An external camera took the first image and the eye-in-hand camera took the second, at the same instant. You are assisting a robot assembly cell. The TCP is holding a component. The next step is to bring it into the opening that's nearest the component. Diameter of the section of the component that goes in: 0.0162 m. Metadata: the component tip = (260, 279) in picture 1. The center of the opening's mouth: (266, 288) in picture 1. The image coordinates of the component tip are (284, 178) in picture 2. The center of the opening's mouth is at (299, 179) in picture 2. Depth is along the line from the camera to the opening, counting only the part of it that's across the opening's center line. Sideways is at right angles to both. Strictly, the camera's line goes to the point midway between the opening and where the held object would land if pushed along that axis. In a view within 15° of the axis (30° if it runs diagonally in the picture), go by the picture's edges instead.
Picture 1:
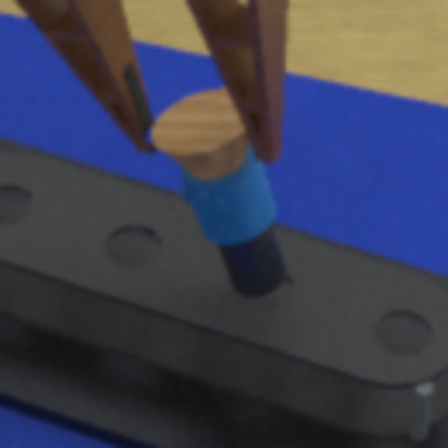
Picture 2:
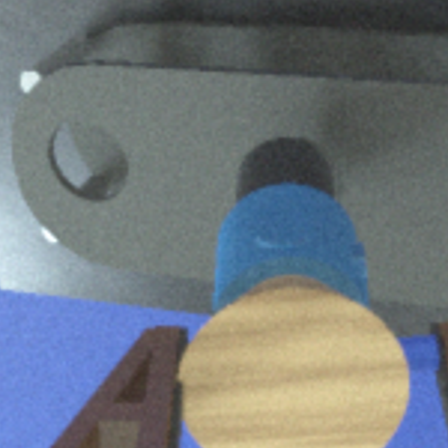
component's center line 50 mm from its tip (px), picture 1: (210, 138)
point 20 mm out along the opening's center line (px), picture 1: (268, 239)
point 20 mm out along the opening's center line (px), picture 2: (261, 236)
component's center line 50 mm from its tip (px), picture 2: (292, 359)
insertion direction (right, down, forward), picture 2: [0.31, -0.31, 0.90]
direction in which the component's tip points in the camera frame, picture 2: [-0.02, -0.32, 0.95]
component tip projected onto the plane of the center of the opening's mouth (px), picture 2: (298, 158)
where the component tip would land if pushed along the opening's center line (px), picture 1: (259, 298)

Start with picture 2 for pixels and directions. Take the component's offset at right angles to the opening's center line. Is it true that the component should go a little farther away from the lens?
Yes

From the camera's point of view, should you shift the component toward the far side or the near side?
The far side

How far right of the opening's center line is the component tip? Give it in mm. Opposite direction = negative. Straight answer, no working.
-2

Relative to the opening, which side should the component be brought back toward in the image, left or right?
Right

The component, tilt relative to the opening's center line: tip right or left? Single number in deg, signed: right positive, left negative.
-16

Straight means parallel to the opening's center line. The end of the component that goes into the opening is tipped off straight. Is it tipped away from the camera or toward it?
away

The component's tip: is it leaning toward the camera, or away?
away
